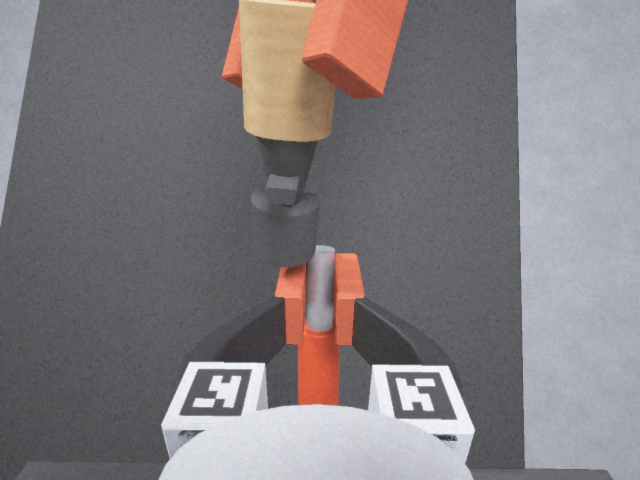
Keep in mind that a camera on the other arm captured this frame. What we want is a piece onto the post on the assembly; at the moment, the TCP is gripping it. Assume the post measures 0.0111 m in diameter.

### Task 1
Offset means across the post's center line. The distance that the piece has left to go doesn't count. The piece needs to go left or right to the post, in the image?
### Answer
Right
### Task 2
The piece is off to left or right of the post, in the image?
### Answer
Left
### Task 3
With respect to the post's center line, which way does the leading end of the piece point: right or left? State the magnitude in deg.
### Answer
Left, 3 degrees
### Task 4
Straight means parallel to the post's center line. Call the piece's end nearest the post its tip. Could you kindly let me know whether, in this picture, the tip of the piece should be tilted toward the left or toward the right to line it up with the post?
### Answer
The tip should be tilted toward the right.
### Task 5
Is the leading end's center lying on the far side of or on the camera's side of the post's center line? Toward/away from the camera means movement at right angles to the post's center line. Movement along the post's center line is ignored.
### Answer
Camera's side
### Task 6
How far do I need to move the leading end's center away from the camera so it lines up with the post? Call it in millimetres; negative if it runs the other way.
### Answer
12.0
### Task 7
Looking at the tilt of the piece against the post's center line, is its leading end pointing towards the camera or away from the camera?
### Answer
Away
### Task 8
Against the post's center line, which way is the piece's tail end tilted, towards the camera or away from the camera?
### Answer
Towards
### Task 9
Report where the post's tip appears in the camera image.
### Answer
(320, 249)
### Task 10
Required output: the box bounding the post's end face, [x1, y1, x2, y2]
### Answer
[306, 245, 334, 253]
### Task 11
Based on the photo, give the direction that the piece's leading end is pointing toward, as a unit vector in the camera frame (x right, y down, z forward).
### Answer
[-0.08, 0.81, 0.58]
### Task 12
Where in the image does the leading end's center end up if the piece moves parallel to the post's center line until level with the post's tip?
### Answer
(284, 259)
